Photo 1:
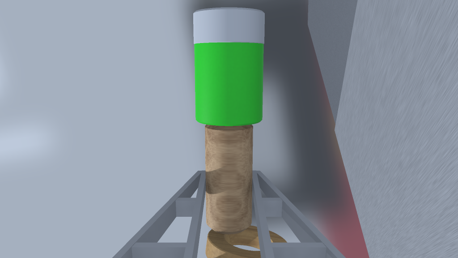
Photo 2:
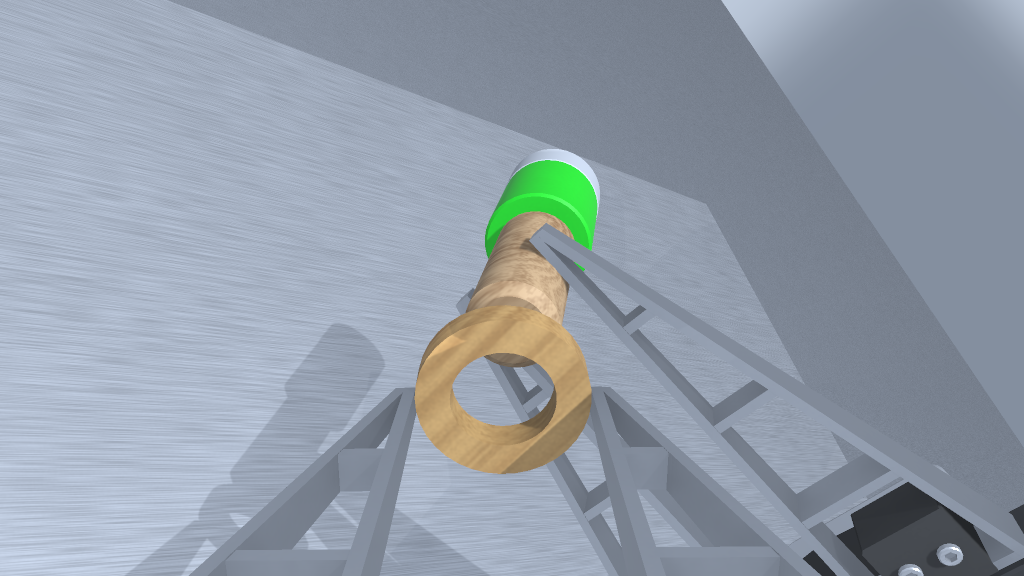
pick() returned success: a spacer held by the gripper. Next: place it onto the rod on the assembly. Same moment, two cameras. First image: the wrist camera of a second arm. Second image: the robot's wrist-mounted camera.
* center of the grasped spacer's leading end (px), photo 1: (248, 239)
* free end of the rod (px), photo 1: (229, 226)
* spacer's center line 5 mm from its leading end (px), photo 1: (246, 252)
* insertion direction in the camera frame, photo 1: [0.00, -0.98, -0.18]
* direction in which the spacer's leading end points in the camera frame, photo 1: [0.13, -0.99, -0.10]
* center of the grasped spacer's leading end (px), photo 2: (503, 382)
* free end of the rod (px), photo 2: (510, 330)
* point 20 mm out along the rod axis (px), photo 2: (491, 392)
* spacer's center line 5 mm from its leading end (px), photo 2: (503, 396)
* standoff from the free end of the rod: 2 mm
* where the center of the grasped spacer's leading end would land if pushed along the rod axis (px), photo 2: (505, 374)
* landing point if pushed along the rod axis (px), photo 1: (248, 233)

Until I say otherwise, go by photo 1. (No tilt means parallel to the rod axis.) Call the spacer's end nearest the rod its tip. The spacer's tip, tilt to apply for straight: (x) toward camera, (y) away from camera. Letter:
x

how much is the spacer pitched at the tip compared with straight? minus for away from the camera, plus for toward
-5°

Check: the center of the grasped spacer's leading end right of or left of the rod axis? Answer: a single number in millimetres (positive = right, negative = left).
7

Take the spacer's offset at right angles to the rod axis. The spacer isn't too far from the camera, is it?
No, it isn't.

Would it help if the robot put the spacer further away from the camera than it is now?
Yes

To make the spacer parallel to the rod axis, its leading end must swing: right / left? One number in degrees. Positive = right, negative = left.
-8

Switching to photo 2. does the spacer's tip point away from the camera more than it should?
yes

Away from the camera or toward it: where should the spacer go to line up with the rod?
Toward it

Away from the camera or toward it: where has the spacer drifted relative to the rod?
Away from it
